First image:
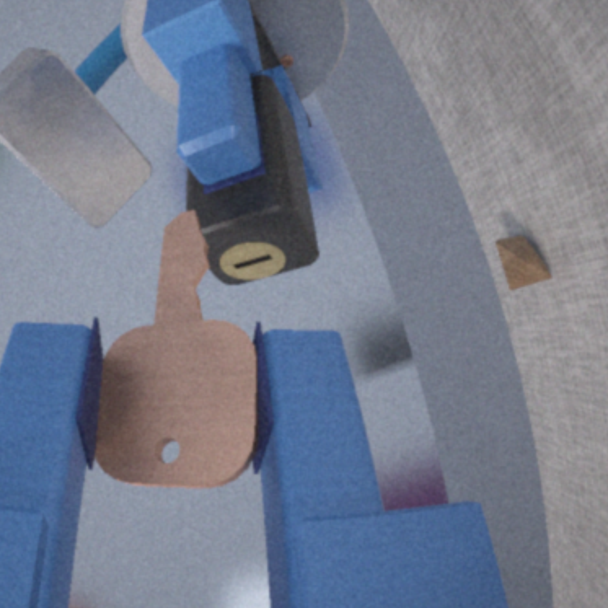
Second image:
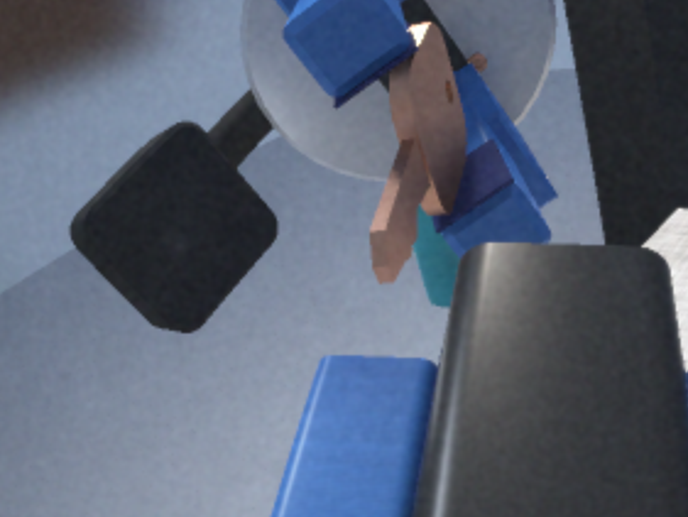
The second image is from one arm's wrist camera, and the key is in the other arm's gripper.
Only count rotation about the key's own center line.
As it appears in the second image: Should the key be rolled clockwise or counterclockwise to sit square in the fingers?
counterclockwise

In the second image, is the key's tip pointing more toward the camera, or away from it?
toward

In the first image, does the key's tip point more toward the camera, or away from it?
away
